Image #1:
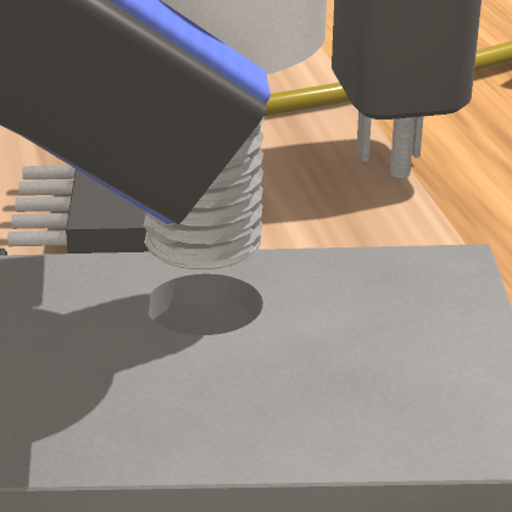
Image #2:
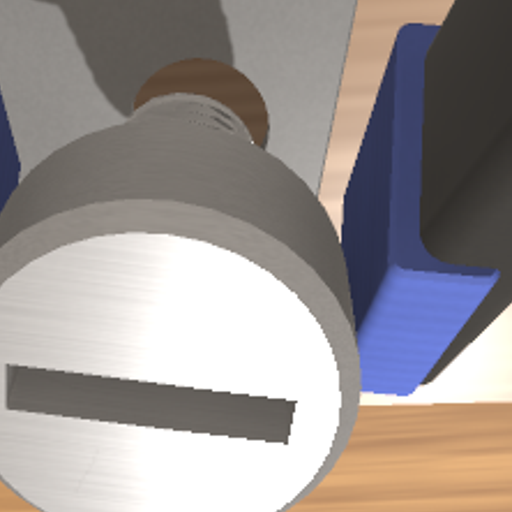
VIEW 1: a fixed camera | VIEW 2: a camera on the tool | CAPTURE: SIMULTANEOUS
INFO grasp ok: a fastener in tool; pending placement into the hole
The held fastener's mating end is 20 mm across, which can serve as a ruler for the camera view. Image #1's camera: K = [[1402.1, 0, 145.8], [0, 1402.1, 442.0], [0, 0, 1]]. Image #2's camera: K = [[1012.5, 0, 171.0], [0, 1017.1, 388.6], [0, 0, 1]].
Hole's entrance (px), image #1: (204, 303)
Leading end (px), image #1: (203, 242)
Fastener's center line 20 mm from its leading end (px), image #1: (201, 130)
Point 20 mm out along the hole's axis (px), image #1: (202, 199)
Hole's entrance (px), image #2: (198, 129)
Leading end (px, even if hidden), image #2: (185, 162)
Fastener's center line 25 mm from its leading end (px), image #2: (172, 249)
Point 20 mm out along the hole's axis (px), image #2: (190, 186)
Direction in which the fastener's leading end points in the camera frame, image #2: [0.07, -0.57, 0.82]
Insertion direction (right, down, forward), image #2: [0.08, -0.57, 0.82]
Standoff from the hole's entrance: 12.6 mm
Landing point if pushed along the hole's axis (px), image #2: (191, 128)
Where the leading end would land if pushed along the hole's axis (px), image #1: (204, 307)

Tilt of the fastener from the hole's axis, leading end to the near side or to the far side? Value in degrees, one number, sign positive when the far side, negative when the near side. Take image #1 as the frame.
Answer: 0

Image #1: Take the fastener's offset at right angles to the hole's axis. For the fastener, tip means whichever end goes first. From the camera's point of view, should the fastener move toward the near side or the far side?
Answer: Toward the far side.

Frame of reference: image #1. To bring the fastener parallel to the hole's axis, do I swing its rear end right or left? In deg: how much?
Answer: 0°

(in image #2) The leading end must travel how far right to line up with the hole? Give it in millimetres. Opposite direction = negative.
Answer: 1.1

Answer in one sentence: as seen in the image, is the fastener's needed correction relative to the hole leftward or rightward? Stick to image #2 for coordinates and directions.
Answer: Its needed correction is rightward.
